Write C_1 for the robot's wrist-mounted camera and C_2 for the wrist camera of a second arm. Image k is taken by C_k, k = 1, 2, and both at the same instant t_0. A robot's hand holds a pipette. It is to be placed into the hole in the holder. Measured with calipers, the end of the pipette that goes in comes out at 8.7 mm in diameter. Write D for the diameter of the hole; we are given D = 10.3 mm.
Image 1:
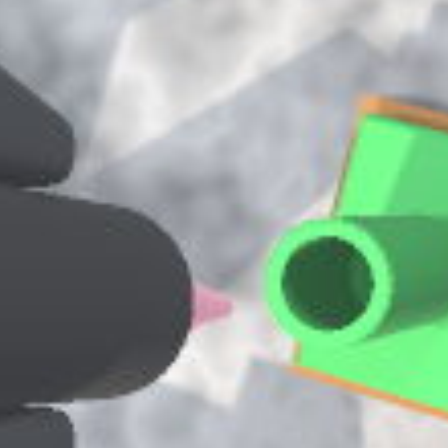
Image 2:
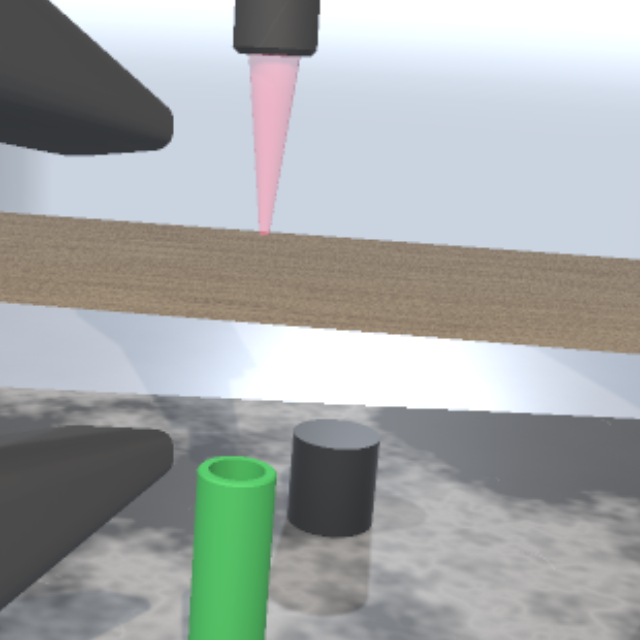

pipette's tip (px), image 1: (223, 307)
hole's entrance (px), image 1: (327, 283)
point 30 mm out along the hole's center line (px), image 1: (245, 296)
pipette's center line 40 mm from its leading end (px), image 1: (56, 299)
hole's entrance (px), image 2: (237, 469)
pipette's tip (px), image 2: (264, 234)
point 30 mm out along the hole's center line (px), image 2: (247, 308)
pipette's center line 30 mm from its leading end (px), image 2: (274, 56)
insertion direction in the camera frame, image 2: [-0.05, 0.97, 0.25]
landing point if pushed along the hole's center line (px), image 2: (248, 469)
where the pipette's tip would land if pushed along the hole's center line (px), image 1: (346, 287)
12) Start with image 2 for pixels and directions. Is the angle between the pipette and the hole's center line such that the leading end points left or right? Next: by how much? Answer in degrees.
0 degrees
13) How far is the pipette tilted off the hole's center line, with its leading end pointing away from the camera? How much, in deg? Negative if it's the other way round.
-4
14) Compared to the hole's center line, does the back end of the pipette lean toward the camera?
no
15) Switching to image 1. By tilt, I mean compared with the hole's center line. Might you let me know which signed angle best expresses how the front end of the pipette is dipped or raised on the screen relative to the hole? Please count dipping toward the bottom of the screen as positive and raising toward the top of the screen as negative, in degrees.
+4°
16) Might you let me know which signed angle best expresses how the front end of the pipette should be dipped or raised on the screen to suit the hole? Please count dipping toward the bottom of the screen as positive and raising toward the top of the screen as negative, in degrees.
-4°
